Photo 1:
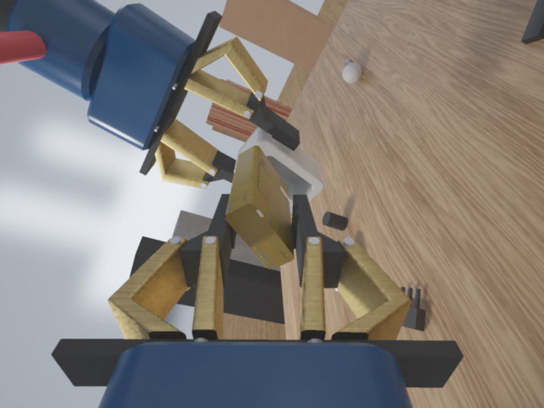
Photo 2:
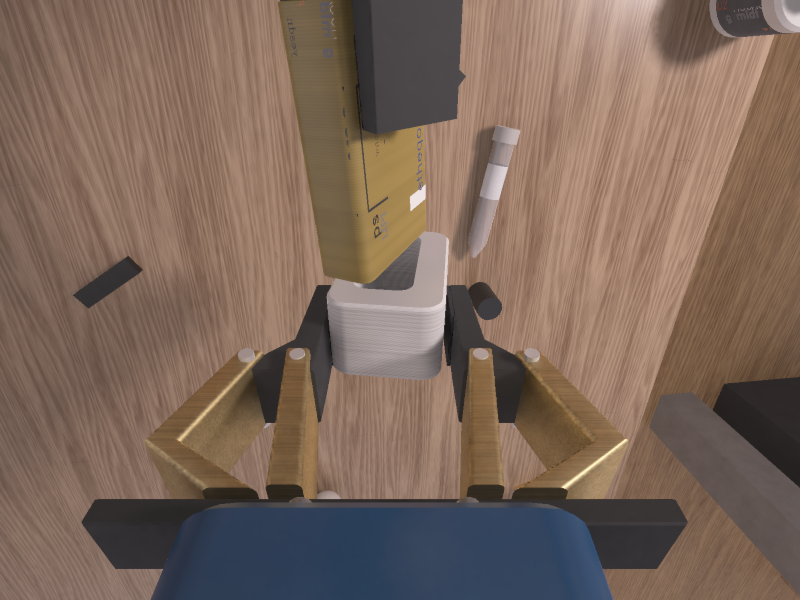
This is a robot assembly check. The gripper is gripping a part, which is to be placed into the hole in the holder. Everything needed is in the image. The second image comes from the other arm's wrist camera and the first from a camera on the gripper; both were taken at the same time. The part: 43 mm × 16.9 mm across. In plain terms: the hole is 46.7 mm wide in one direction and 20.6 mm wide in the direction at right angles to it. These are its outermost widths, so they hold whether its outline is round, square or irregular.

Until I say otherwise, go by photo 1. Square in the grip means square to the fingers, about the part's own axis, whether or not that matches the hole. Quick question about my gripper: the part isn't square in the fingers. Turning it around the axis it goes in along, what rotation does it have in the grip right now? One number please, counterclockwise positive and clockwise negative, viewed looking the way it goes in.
32°
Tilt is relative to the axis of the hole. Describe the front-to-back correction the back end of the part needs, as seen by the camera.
Leaning away from the camera
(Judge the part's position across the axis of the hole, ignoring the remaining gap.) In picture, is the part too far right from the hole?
No
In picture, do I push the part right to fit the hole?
Yes
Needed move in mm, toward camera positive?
-13 mm
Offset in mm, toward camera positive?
13 mm
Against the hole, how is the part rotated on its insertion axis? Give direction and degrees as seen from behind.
Clockwise 20°
